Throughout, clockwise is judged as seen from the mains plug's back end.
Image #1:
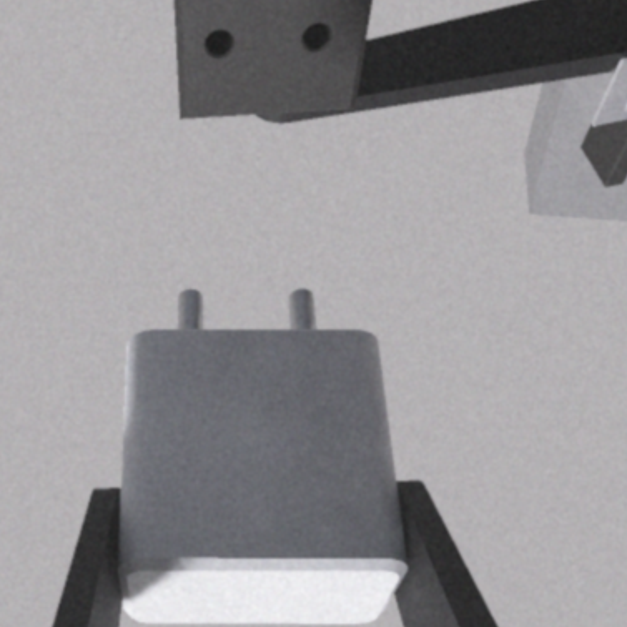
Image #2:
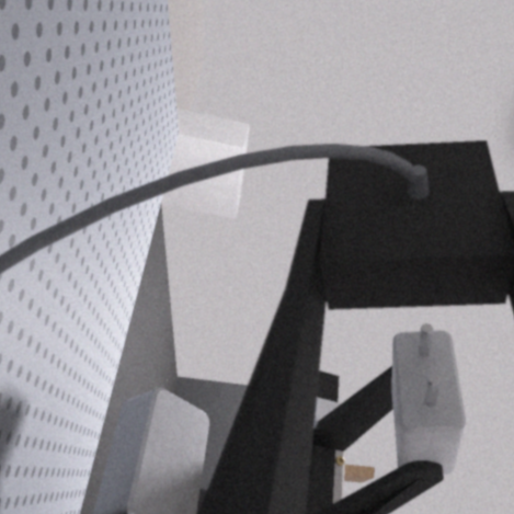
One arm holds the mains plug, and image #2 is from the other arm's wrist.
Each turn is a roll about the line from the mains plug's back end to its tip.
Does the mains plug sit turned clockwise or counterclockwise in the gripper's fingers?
Clockwise

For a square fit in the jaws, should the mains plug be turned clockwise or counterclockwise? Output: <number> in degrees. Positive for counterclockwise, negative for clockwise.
3
